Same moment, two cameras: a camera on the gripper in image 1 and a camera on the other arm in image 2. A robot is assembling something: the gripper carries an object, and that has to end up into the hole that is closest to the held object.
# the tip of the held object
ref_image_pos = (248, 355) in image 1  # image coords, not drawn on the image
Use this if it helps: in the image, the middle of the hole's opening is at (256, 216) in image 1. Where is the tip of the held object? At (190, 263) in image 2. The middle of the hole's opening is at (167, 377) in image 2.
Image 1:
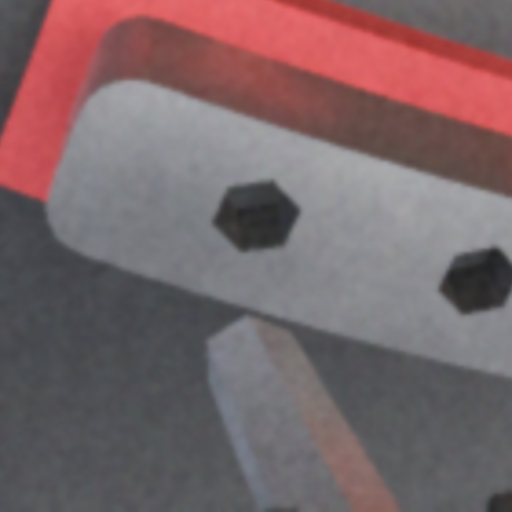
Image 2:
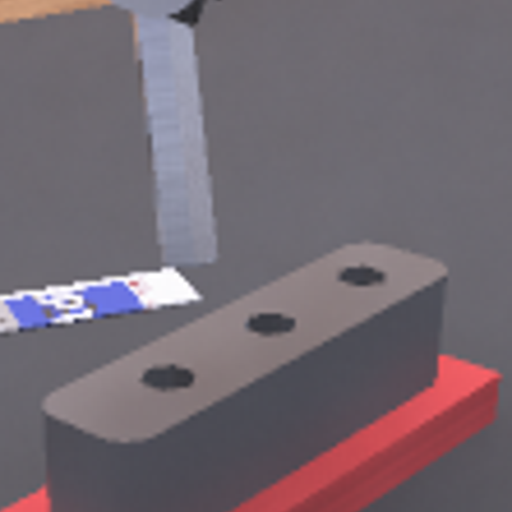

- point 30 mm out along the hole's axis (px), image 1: (273, 405)
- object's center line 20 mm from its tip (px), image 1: (304, 467)
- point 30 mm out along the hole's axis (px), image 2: (167, 169)
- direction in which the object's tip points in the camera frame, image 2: [0.15, 0.94, 0.32]
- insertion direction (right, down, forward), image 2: [0.05, 0.86, 0.51]
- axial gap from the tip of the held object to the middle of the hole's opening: 18.0 mm
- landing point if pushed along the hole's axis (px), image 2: (189, 385)
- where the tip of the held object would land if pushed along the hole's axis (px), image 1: (242, 250)
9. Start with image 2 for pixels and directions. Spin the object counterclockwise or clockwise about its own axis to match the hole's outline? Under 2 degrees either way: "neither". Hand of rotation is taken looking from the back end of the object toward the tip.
clockwise
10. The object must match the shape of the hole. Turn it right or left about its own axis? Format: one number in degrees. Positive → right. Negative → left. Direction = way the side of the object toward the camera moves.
-23
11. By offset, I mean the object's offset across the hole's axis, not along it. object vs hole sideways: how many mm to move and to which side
3.0 mm, left
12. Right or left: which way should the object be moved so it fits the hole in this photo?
left
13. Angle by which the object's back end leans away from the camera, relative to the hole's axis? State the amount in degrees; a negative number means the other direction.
11
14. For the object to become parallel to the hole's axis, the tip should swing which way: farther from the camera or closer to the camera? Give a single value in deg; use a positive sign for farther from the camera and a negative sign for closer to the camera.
11
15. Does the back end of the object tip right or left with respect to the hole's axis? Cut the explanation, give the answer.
left
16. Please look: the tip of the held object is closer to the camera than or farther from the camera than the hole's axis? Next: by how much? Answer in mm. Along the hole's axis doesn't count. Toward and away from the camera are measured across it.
closer, 2.4 mm
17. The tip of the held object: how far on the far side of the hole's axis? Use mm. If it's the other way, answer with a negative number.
-2.4
